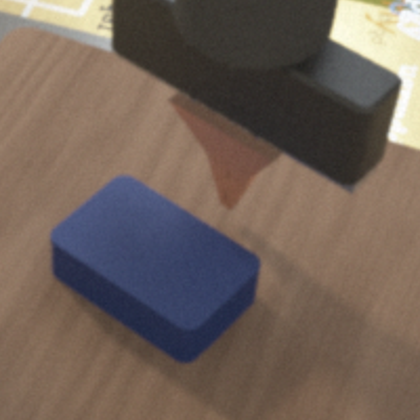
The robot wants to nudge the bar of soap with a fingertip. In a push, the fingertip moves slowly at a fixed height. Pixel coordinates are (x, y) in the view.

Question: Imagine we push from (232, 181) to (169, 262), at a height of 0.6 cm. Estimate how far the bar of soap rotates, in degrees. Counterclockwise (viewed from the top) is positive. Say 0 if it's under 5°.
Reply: 0
